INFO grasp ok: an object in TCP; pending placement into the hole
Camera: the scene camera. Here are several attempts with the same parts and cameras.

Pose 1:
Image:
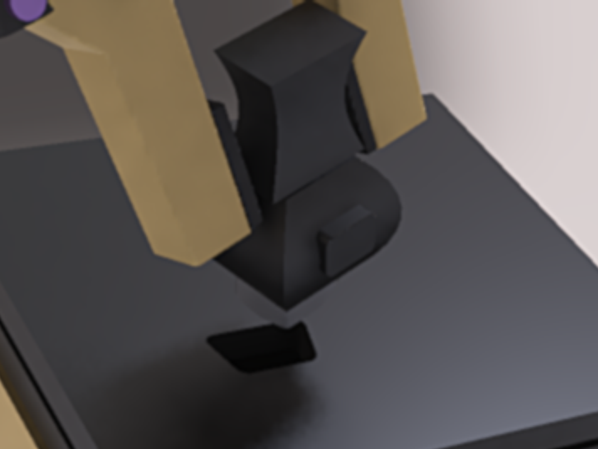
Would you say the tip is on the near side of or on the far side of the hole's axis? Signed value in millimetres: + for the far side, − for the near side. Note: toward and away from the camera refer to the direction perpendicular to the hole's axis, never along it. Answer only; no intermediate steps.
4.6

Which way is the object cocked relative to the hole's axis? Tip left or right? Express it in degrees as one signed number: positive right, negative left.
9

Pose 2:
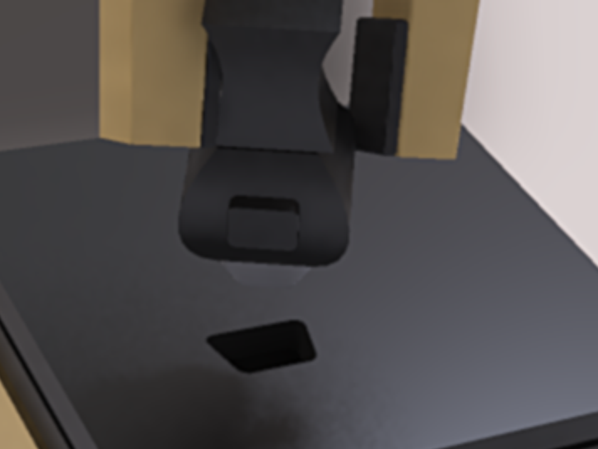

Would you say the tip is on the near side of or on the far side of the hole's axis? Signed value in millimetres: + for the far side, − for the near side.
0.9

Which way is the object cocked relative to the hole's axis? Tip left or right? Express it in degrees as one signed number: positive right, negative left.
7

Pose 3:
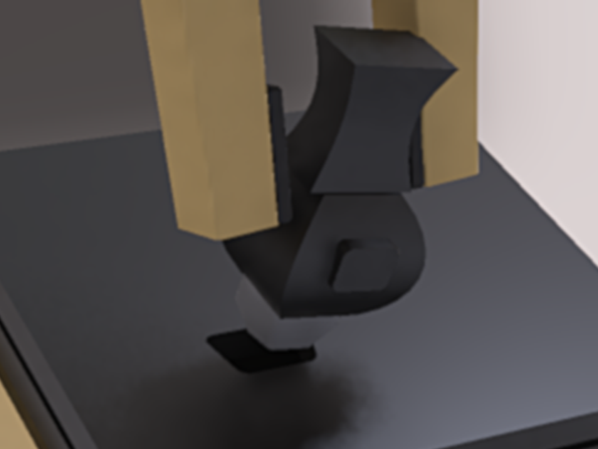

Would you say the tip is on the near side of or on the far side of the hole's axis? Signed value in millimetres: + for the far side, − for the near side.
-0.9

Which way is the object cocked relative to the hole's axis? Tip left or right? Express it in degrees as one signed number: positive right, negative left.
-7
